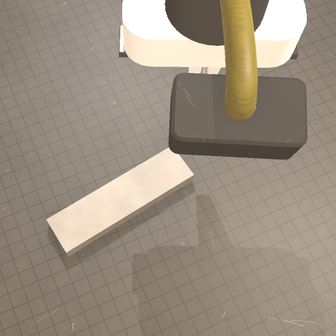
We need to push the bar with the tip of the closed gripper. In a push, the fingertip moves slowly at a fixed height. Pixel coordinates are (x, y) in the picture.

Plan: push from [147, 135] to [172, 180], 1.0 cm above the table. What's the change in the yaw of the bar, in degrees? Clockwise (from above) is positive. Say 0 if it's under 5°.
25

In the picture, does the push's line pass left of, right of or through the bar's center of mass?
Right of it

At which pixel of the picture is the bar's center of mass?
[121, 199]

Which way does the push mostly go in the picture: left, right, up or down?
down
